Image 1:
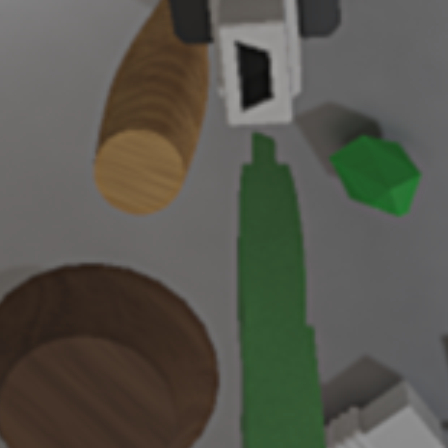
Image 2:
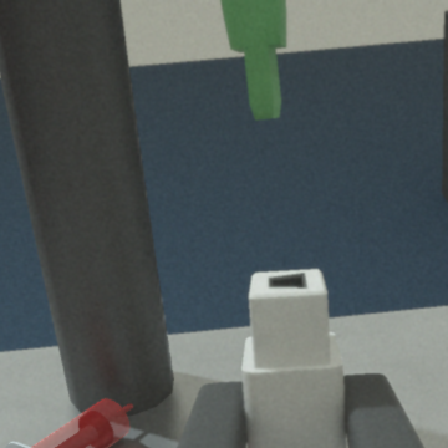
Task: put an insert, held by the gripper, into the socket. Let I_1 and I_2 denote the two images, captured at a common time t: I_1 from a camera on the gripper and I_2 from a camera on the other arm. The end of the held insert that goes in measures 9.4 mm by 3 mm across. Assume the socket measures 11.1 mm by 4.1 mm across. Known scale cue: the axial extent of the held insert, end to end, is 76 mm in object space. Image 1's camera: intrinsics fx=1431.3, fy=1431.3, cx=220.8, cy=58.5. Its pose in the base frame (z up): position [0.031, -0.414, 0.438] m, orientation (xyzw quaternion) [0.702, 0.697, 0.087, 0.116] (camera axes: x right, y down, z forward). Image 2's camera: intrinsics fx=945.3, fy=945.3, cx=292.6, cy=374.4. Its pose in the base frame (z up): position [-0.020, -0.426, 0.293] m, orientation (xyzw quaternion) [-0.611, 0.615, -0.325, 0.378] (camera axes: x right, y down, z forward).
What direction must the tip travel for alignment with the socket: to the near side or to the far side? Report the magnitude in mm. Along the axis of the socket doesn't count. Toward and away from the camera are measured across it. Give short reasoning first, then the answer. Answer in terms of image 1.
Image 1: tip at [262, 153], socket at [255, 76]
Image 2: tip at [267, 118], socket at [287, 281]
Let g be the gap along the axis, d the offset away from image 1's camera, and s the offset to the right in image 1
s ≈ 1.2 mm
In image 1 it looks 10.1 mm out along the axis: 0.53 g + 0.85 d = 10.1
In image 2 it looks 19.9 mm out along the axis: 0.99 g + 0.17 d + 0.02 s = 19.9
Solving: g = 20.2 mm, d = -0.7 mm
Answer: far side, 0.7 mm

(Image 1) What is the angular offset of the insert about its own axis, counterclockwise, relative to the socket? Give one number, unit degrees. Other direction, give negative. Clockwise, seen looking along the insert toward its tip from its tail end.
-6

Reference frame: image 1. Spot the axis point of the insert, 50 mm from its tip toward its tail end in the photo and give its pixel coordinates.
[280, 438]

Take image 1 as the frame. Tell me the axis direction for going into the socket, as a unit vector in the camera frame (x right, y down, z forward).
[0.03, -0.52, 0.85]

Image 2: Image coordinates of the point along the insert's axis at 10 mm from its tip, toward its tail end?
[257, 32]

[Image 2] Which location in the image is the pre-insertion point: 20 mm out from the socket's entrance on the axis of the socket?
[277, 121]

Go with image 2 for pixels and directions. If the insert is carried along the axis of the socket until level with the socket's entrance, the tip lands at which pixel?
[277, 282]

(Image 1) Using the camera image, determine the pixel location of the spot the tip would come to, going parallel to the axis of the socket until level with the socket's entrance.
[263, 71]

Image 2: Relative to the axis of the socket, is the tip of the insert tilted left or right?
right

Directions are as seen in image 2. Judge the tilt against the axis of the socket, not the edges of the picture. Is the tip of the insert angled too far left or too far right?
Too far right
